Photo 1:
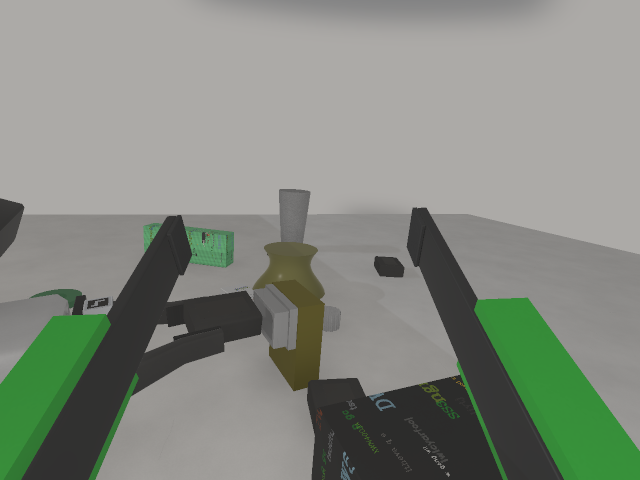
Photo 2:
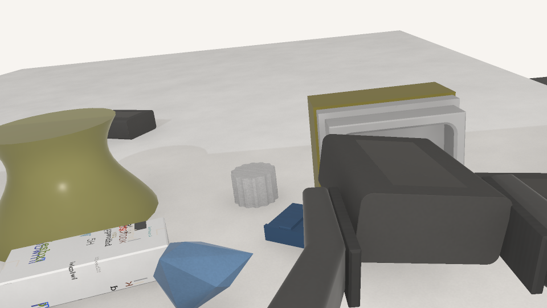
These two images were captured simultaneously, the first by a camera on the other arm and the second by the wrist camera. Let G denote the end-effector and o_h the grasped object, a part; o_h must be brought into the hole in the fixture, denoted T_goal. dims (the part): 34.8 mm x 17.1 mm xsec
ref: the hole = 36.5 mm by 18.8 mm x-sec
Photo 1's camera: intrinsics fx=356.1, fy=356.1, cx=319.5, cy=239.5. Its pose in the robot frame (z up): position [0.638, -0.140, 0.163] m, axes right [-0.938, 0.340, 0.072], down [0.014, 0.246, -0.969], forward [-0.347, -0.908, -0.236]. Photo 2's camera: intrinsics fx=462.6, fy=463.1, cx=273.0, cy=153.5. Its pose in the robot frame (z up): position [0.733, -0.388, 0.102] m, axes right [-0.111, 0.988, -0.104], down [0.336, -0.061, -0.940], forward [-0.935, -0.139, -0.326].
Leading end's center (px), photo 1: (252, 311)
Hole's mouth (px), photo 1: (262, 317)
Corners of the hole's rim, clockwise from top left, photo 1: (254, 295), (272, 316), (271, 342), (254, 318)
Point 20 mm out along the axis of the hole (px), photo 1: (234, 322)
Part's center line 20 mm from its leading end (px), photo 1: (225, 317)
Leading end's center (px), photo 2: (374, 162)
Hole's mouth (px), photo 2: (398, 157)
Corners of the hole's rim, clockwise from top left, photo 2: (340, 136), (455, 123), (453, 178), (343, 190)
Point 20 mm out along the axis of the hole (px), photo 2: (419, 181)
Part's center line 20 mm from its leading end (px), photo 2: (396, 187)
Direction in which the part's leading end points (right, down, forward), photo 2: [-0.09, -0.33, 0.94]
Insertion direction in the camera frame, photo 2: [-0.03, -0.32, 0.95]
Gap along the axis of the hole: 4.6 mm
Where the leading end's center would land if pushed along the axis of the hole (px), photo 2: (371, 157)
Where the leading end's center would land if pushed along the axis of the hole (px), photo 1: (258, 310)

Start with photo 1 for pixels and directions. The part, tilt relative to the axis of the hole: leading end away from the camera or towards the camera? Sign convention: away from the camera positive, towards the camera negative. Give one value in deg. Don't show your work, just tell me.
2

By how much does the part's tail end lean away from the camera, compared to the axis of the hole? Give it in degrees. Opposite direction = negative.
-2

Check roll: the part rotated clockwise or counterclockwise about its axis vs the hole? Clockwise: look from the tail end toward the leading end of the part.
Clockwise

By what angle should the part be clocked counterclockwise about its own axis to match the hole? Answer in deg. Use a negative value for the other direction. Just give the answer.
10

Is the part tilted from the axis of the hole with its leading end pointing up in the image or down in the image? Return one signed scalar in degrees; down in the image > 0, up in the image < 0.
-2

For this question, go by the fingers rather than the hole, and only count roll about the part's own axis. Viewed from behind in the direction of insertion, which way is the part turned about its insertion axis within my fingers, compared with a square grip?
Clockwise

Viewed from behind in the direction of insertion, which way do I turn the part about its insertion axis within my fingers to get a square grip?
Anticlockwise

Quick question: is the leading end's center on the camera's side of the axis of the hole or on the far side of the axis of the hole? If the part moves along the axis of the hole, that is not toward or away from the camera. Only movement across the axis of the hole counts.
Far side

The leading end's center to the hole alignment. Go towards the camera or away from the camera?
Towards

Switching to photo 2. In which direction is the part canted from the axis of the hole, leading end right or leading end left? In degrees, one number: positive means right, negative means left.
-3

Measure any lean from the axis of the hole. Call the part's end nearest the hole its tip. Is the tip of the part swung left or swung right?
It's swung left.
